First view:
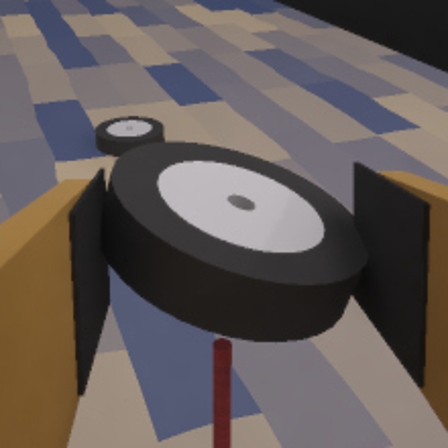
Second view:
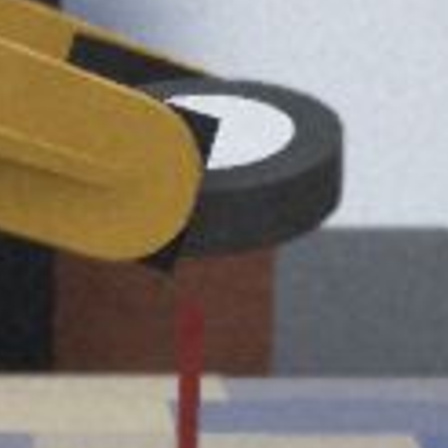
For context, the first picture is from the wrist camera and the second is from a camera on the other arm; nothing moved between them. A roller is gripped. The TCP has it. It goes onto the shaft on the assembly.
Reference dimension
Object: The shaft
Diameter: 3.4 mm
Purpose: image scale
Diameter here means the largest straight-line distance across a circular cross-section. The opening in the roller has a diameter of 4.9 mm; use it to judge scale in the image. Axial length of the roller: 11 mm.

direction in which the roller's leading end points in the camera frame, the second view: [0.06, 0.90, 0.43]
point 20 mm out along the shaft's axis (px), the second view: (196, 177)
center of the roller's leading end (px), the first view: (222, 257)
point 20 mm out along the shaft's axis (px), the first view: (222, 248)
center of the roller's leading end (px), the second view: (203, 194)
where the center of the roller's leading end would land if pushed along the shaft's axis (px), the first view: (221, 339)
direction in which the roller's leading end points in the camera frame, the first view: [-0.27, 0.88, 0.40]
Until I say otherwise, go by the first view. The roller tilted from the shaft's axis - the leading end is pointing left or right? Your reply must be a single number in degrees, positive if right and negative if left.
-17
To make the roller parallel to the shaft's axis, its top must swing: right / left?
left
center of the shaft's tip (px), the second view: (192, 301)
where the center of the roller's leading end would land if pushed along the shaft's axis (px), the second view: (199, 302)
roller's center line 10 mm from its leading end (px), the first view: (239, 207)
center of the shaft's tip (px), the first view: (222, 344)
